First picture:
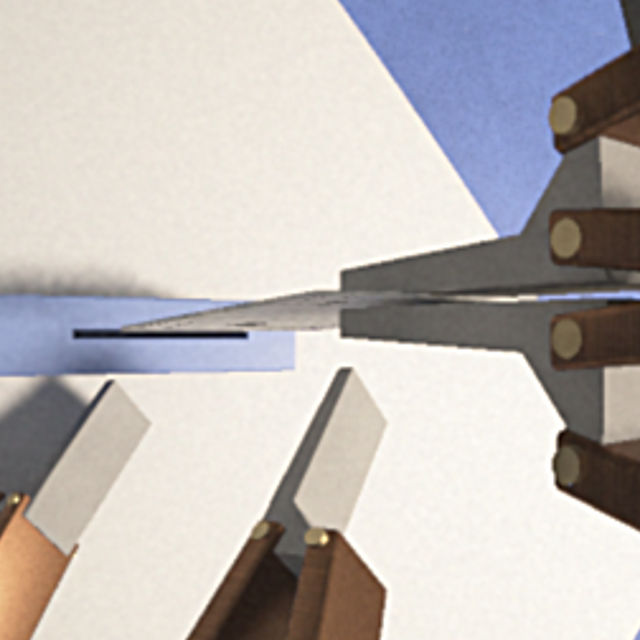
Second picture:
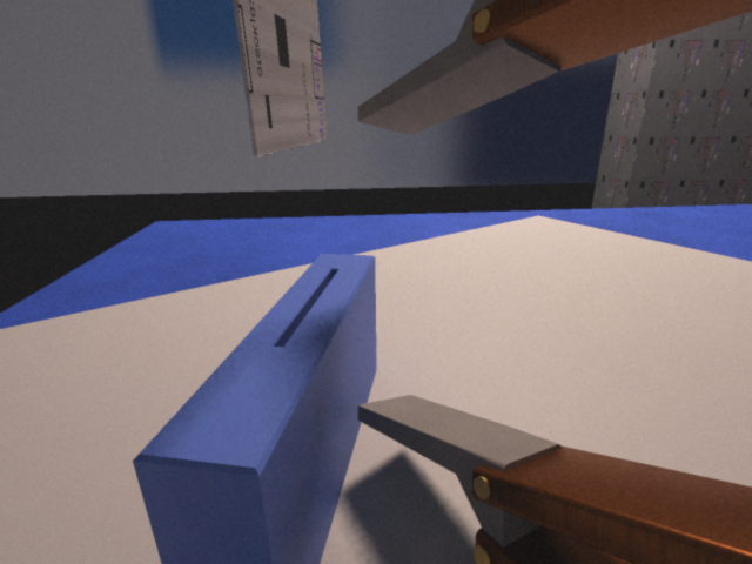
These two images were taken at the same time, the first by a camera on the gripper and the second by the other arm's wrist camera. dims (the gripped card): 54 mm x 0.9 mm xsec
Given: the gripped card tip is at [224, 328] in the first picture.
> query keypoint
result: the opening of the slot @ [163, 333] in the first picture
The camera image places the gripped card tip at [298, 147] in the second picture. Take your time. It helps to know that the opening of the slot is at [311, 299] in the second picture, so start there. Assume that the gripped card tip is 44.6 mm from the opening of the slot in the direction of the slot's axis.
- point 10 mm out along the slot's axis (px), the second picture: [309, 268]
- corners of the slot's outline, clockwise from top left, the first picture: [73, 329], [247, 330], [247, 338], [73, 338]
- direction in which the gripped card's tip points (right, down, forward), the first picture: [-0.59, 0.05, 0.81]

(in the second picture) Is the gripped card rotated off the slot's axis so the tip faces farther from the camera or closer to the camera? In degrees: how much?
1° closer

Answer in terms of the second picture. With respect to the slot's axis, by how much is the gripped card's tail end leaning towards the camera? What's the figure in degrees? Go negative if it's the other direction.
-1

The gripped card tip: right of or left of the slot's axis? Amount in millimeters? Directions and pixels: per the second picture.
0.5 mm left
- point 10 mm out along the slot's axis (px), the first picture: [176, 333]
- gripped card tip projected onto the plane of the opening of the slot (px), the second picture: [310, 301]
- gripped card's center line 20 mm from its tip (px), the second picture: [290, 62]

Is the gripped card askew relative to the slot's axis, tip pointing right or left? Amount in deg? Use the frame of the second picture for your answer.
1° right
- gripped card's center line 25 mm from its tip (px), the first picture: [274, 322]
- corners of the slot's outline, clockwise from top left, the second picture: [331, 268], [338, 269], [283, 346], [272, 345]
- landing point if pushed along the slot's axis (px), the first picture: [160, 333]

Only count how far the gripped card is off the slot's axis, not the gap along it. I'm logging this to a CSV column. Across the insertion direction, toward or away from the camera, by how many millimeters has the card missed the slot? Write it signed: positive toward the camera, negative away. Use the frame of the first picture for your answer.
1.2
